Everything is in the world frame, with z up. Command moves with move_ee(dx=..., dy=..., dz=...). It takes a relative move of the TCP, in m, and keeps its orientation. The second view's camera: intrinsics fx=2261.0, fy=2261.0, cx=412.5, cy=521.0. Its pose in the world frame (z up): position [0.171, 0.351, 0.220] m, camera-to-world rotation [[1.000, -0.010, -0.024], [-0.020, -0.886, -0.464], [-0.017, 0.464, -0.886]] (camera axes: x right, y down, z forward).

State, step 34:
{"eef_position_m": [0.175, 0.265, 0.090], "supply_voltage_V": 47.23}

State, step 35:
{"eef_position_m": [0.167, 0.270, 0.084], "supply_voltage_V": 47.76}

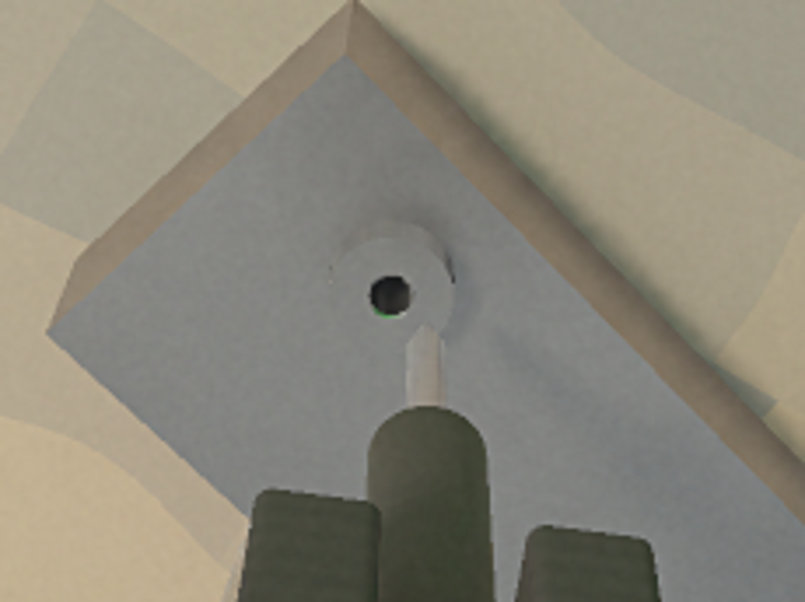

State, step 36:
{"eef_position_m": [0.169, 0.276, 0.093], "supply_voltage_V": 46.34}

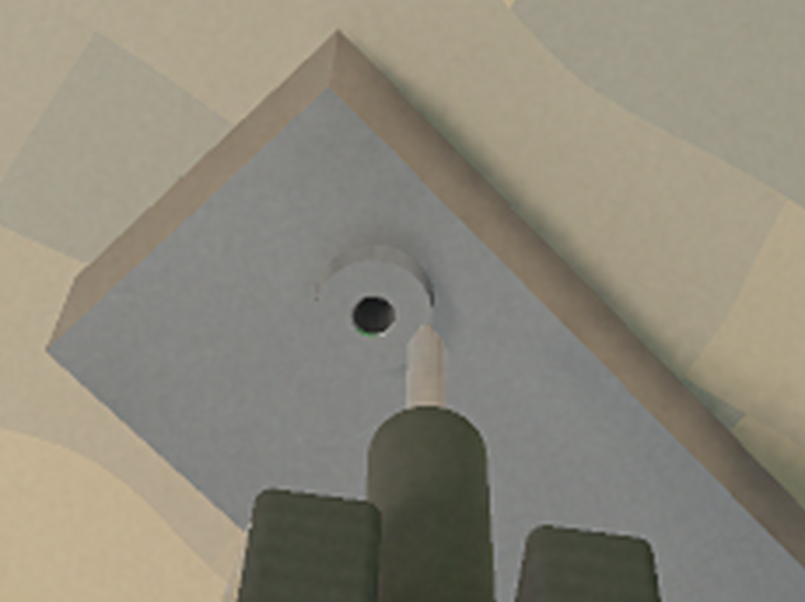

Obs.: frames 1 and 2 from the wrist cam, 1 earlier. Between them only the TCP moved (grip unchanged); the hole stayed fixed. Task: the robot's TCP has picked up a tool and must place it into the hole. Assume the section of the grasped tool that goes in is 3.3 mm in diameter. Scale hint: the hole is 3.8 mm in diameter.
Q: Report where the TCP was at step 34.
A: [0.175, 0.265, 0.090]

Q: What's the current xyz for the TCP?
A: [0.169, 0.276, 0.093]

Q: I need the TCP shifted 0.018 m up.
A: move_ee(dx=0.000, dy=0.000, dz=0.018)
